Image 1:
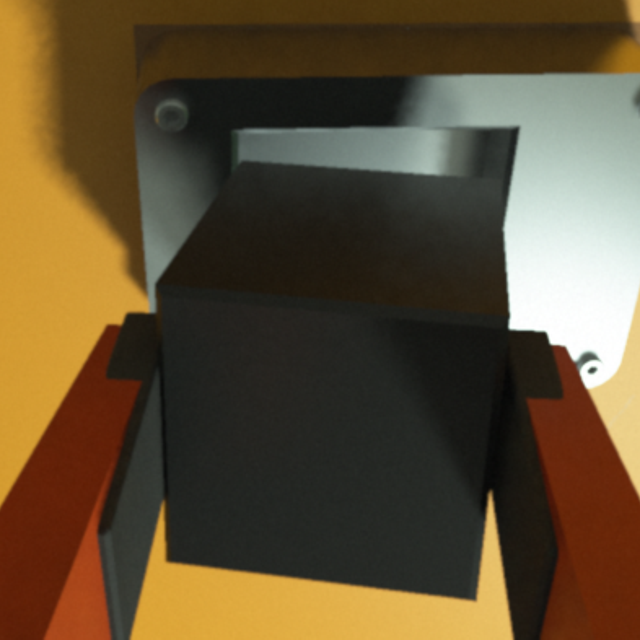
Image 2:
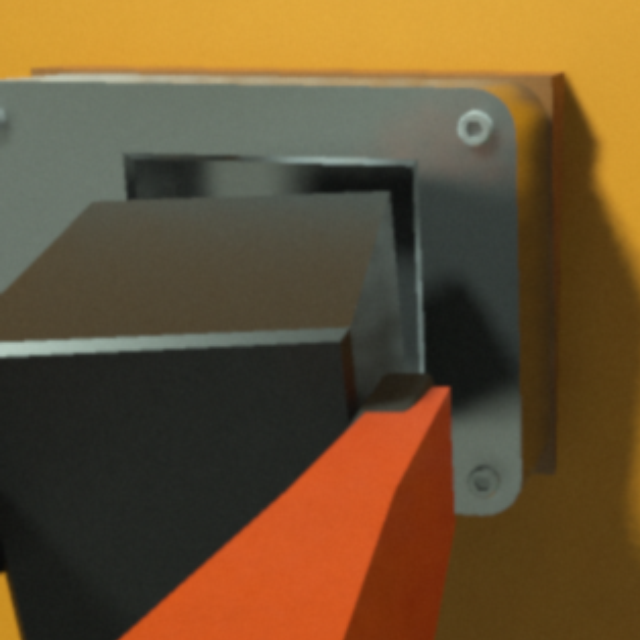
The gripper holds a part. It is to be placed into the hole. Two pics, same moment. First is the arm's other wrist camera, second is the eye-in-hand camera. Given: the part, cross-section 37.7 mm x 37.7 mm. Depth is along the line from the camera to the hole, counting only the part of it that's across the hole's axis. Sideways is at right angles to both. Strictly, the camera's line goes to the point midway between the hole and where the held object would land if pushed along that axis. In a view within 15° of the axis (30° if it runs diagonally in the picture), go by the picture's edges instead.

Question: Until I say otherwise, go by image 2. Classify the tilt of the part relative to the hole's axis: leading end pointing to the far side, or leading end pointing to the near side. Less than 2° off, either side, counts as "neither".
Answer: far side
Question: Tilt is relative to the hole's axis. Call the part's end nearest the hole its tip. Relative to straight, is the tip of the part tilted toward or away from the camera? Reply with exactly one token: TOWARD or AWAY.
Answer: AWAY
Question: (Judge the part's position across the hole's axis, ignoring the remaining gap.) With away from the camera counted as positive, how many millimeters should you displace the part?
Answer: 2.0 mm
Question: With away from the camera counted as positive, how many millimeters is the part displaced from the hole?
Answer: -2.0 mm
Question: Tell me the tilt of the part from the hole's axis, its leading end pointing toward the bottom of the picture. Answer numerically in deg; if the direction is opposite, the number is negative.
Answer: -15
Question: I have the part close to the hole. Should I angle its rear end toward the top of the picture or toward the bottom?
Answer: Top
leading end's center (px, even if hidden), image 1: (363, 284)
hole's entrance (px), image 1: (369, 249)
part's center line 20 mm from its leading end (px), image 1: (348, 346)
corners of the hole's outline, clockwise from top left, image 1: (238, 136), (513, 131), (480, 345), (241, 354)
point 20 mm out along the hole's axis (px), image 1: (388, 325)
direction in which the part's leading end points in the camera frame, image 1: [0.14, -0.39, 0.91]
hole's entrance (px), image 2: (276, 307)
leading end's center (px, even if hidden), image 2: (261, 325)
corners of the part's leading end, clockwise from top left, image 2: (104, 206), (383, 196), (404, 432), (146, 446)
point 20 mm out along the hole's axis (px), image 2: (208, 343)
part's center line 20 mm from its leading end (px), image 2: (231, 392)
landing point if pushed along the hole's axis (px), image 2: (291, 308)
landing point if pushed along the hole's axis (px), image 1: (355, 249)
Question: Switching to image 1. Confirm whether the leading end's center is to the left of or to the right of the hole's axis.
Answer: left
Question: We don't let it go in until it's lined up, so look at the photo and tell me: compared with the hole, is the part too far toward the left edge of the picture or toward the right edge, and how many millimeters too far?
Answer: Toward the left edge, 2.2 mm
